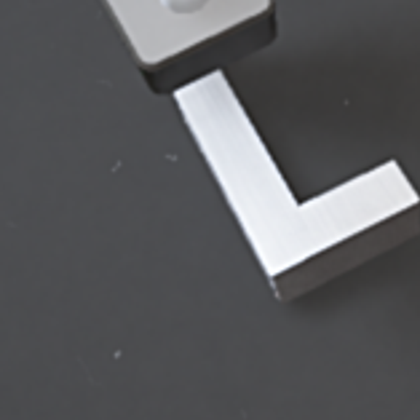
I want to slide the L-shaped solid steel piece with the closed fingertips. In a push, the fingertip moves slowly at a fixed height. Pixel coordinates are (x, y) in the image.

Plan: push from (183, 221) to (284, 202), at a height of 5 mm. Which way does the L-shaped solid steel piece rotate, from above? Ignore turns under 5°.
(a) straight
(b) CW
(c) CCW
a

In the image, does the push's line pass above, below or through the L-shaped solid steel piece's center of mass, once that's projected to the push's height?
Through it
